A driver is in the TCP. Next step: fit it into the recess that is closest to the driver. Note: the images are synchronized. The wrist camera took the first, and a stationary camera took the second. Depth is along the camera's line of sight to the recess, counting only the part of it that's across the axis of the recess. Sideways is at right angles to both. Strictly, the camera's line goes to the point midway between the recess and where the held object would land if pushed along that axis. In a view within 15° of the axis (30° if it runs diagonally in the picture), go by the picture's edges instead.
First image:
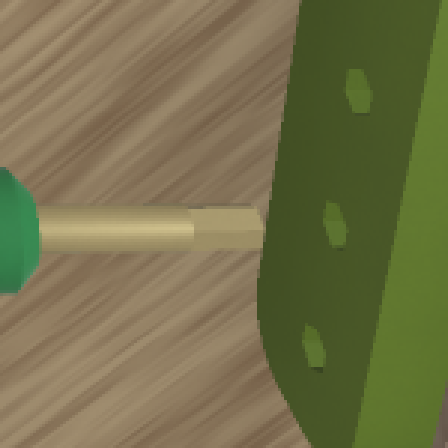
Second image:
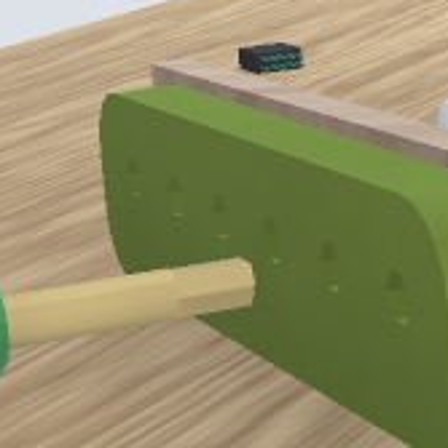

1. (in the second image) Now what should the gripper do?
It's lined up and straight, so guide it straight in.
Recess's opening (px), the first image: x=334, y=225
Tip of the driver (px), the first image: x=256, y=226
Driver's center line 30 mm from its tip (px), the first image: x=42, y=229
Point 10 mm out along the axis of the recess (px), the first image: x=263, y=226
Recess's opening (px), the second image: x=330, y=266
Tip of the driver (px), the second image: x=248, y=280
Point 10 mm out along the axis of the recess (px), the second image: x=255, y=279
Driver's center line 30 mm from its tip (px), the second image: x=11, y=321
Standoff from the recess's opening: 11 mm
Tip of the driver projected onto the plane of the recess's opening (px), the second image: x=330, y=266
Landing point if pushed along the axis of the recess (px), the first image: x=334, y=225
